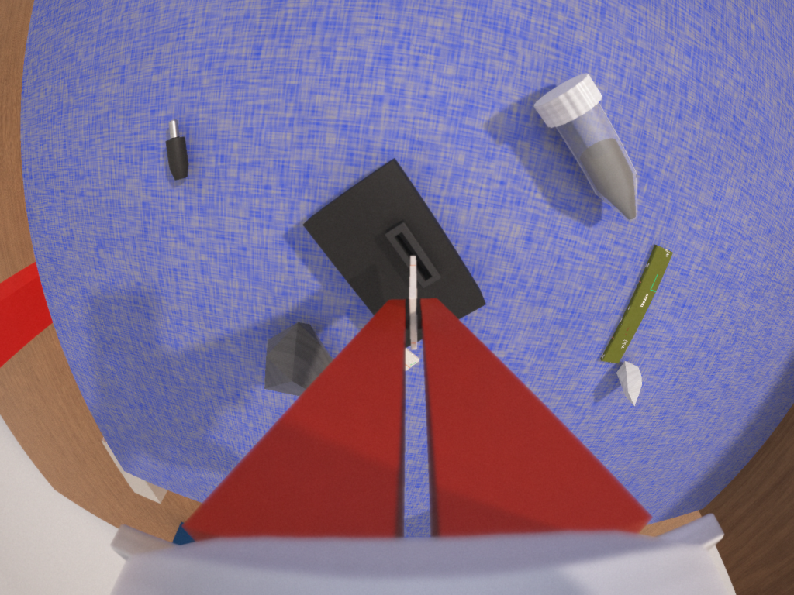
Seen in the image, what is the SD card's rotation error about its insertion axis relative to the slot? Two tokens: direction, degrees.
clockwise 31

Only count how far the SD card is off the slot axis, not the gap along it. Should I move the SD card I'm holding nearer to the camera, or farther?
I should move it nearer.

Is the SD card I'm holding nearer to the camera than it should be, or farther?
It's farther than it should be.

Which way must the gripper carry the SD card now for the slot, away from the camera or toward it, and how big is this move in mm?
Toward the camera, 6.9 mm.

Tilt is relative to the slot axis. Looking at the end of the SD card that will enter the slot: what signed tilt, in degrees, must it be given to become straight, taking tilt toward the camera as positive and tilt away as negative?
-7°

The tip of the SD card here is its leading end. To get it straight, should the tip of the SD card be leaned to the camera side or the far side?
Lean it 7° to the far side.

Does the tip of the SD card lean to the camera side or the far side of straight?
It leans to the camera side, by 7°.
